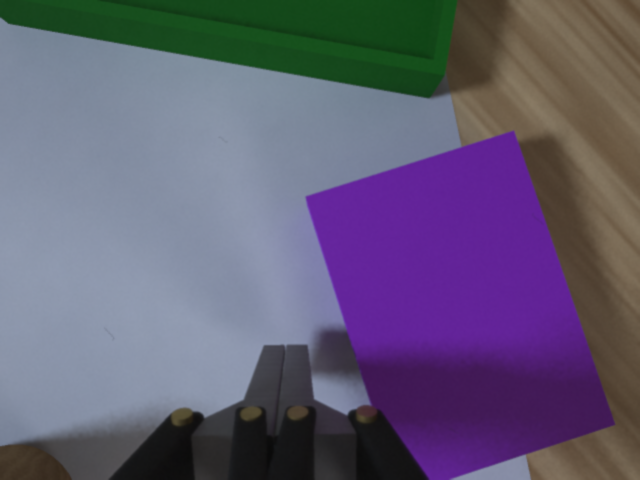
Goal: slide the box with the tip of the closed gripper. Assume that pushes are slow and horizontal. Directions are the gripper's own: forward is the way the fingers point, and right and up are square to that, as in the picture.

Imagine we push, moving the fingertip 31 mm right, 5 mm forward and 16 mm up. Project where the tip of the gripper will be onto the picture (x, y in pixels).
(388, 309)

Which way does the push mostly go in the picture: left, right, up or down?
right

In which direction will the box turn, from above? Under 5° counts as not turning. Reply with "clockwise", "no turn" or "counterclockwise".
clockwise
